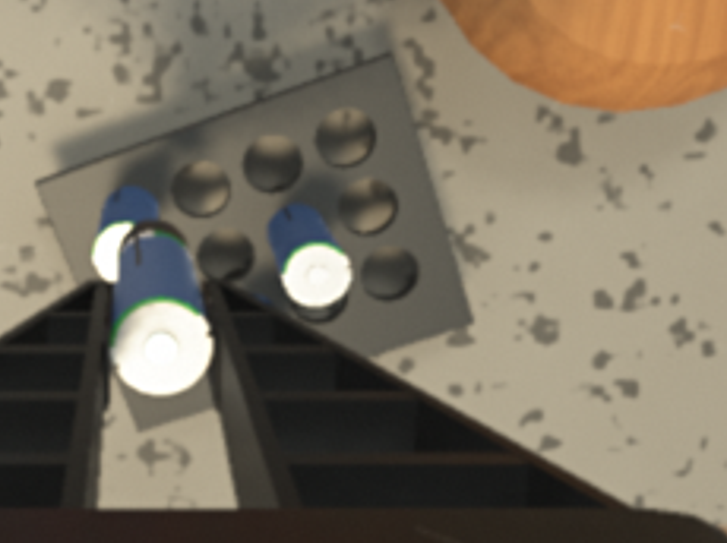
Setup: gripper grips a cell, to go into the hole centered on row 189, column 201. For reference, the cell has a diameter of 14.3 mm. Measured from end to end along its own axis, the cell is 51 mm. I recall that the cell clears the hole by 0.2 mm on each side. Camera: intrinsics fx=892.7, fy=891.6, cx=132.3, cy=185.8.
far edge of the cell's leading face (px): (156, 289)
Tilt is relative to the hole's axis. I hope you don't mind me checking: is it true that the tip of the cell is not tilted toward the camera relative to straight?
Yes
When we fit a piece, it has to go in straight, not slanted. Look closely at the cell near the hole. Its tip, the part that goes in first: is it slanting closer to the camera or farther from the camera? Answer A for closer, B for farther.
B
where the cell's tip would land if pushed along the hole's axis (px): (154, 191)
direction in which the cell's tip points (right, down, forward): [0.00, -0.19, 0.98]
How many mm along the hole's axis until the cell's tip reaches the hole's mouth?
Hard to tell at this size: about 40 to 63 mm. A closer look would settle it.
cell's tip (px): (153, 254)
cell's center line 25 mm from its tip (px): (156, 293)
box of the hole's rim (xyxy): [171, 160, 230, 218]
